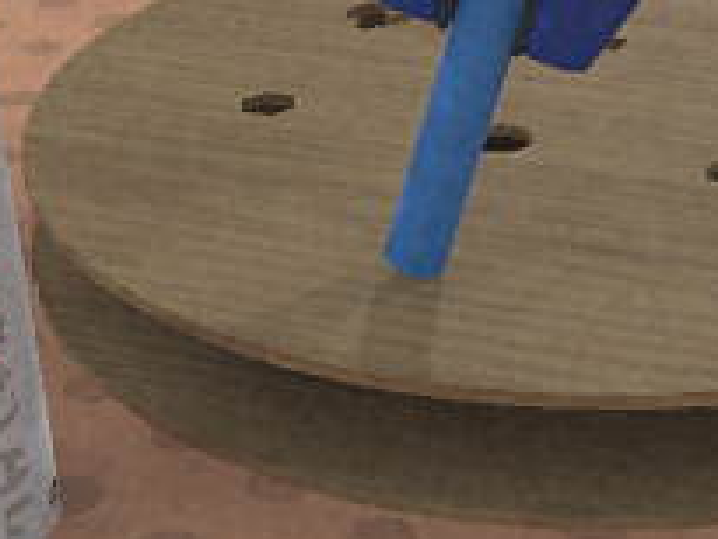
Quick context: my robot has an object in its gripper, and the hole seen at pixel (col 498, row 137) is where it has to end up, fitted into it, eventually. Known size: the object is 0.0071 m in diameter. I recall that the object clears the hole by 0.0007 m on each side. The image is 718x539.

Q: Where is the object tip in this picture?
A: (414, 258)
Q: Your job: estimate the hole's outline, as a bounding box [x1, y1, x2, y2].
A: [465, 124, 531, 151]
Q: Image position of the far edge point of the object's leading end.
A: (416, 241)
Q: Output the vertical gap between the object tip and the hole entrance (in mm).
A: 1 mm
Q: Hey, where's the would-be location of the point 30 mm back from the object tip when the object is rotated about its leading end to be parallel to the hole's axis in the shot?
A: (408, 8)
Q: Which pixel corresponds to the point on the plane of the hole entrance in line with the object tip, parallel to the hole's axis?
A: (415, 268)
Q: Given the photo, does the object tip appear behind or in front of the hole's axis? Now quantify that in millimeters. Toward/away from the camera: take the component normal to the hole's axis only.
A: in front, 35 mm
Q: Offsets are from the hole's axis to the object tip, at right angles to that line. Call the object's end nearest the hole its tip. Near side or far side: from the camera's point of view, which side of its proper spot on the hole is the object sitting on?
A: Near side
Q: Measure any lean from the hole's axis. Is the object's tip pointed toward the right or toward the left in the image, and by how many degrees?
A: Toward the left, 16°
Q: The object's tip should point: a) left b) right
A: b
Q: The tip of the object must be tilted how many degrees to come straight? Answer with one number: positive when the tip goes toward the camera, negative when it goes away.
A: +6°
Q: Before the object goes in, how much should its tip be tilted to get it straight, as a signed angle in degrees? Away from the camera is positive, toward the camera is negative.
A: -6°
